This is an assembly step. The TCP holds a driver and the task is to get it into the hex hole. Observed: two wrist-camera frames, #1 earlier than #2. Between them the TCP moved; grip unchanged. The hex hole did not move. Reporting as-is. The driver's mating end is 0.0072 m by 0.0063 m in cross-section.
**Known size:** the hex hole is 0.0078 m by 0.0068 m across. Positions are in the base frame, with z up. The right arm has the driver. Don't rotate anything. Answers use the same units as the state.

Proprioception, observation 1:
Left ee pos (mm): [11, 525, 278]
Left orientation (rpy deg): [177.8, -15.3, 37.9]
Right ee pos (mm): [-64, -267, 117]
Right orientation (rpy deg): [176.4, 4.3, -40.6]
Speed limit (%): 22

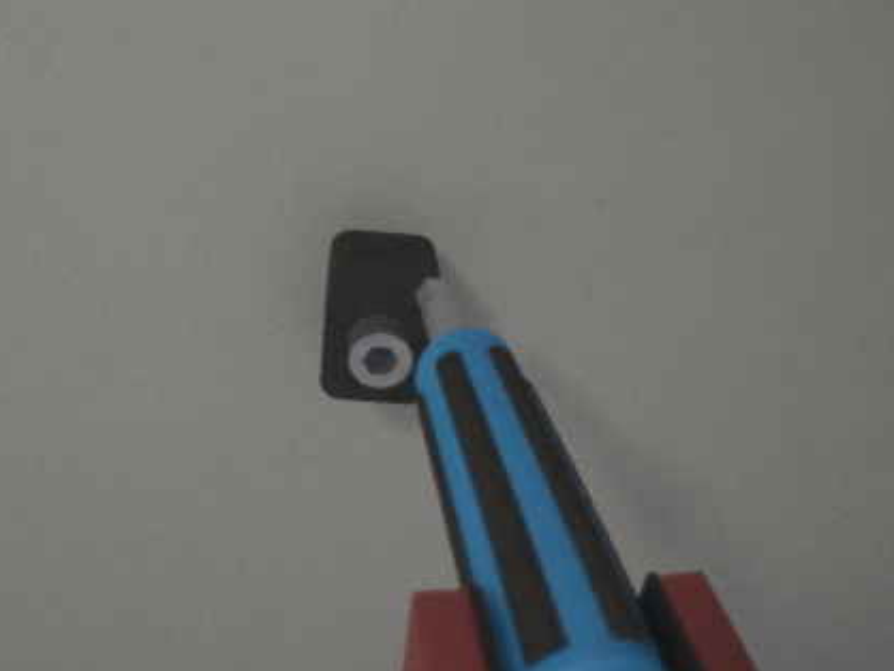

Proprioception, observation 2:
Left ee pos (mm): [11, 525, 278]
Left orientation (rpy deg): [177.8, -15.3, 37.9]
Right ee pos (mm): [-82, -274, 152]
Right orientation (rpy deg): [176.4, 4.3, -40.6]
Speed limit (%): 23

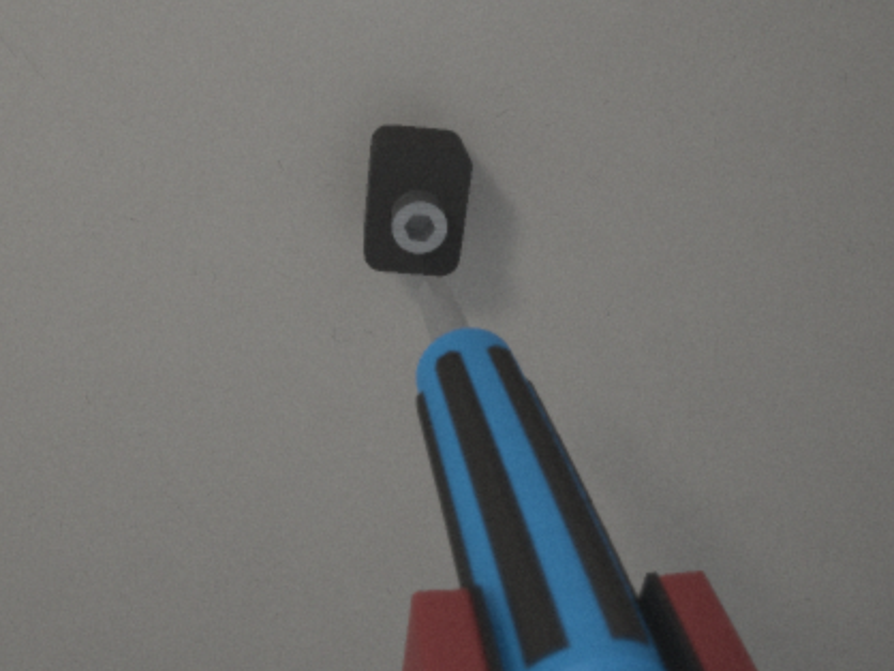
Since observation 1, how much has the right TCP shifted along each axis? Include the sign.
[-18, -7, 35]
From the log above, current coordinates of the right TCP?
[-82, -274, 152]
